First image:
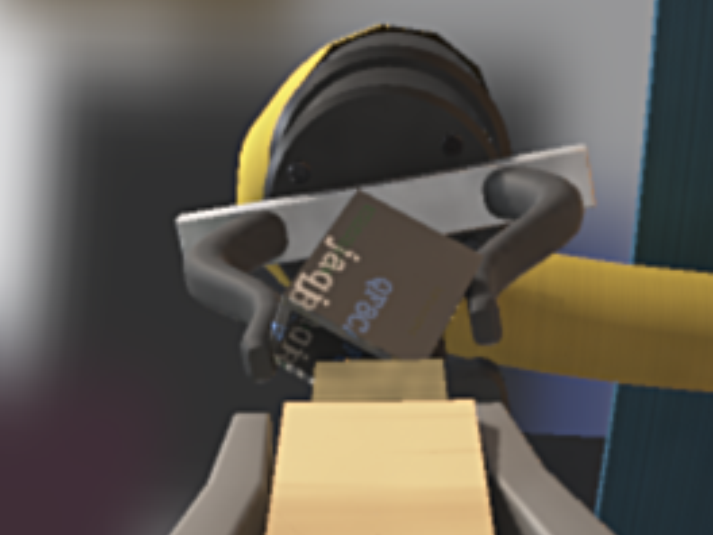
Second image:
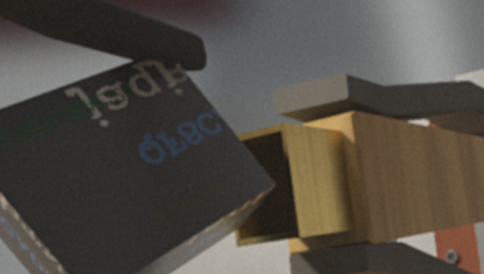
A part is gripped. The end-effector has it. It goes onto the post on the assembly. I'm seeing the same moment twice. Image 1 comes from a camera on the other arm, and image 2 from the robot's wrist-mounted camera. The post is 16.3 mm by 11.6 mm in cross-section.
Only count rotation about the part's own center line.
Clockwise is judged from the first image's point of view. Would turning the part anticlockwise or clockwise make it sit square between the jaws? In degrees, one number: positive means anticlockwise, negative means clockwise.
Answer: 26.4

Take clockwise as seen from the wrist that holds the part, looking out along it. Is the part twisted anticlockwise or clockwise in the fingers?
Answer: Anticlockwise
